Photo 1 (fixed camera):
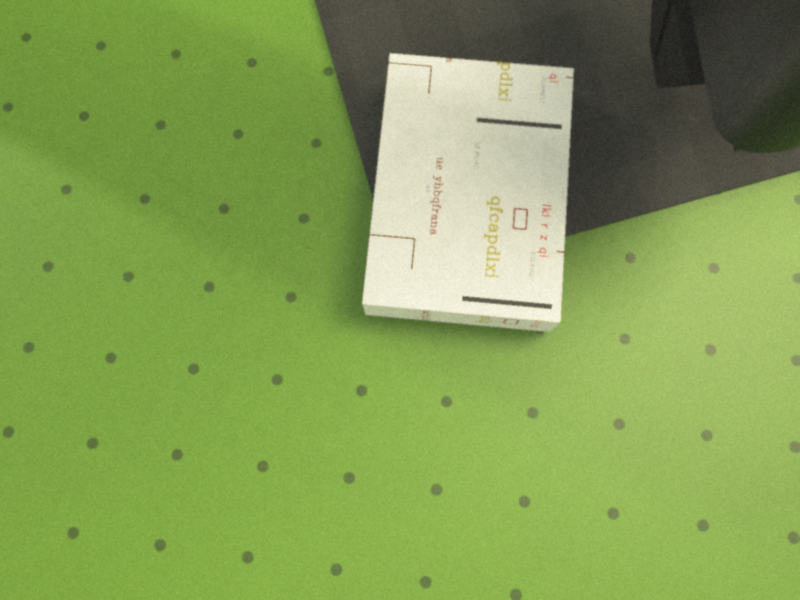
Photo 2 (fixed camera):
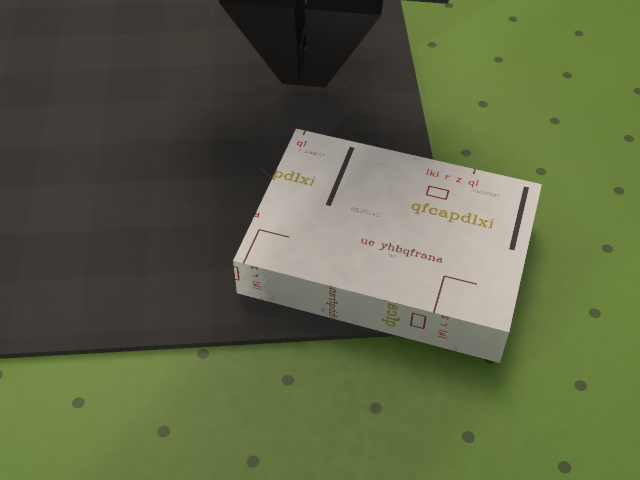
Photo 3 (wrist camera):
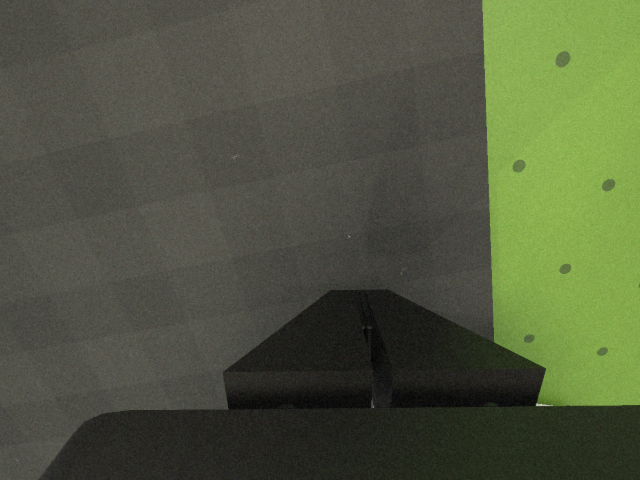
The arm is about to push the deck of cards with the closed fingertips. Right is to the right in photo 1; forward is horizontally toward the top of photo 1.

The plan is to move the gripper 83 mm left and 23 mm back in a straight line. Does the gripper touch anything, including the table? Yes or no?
Yes
